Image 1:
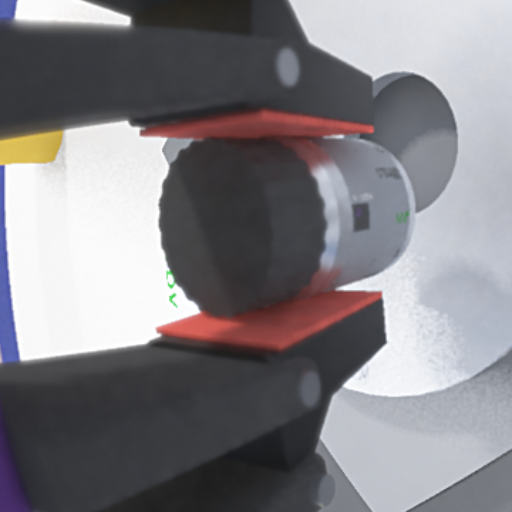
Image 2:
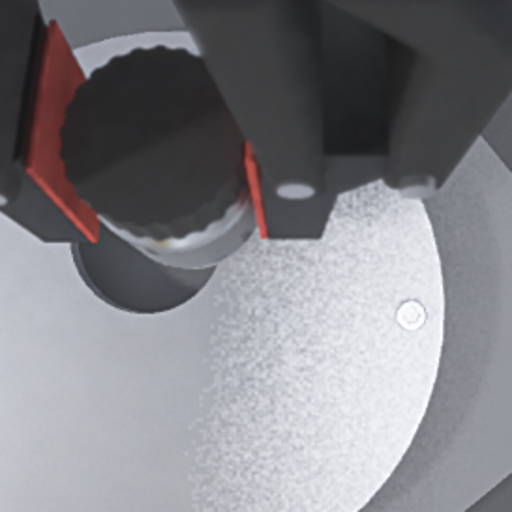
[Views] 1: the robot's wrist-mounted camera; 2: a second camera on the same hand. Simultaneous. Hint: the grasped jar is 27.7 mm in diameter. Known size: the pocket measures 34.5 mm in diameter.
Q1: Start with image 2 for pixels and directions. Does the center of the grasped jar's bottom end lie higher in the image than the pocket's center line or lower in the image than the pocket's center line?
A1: higher
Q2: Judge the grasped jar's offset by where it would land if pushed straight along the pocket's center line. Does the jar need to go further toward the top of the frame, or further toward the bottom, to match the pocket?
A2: Further toward the bottom
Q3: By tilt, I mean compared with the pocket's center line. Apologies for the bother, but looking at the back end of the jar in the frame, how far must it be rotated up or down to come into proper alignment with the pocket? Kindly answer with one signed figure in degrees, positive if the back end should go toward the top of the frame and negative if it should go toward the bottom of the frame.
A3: -7°
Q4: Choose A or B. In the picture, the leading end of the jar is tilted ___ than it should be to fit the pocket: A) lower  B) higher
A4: A
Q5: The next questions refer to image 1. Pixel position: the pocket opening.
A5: [396, 143]
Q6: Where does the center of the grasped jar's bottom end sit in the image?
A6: [360, 208]
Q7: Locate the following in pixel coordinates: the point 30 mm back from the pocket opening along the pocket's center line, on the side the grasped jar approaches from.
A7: [303, 141]
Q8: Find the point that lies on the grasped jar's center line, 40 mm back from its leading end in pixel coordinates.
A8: [210, 228]
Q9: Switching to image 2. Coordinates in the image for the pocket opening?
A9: [145, 234]
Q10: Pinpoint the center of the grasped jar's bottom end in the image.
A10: [193, 198]
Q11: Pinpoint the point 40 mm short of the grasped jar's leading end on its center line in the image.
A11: [150, 133]
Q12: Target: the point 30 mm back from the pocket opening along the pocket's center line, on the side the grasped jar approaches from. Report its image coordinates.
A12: [109, 226]
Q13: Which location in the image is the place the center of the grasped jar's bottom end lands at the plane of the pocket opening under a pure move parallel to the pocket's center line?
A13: [207, 207]
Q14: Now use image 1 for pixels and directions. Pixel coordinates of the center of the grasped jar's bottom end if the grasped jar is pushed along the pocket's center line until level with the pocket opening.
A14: [418, 201]
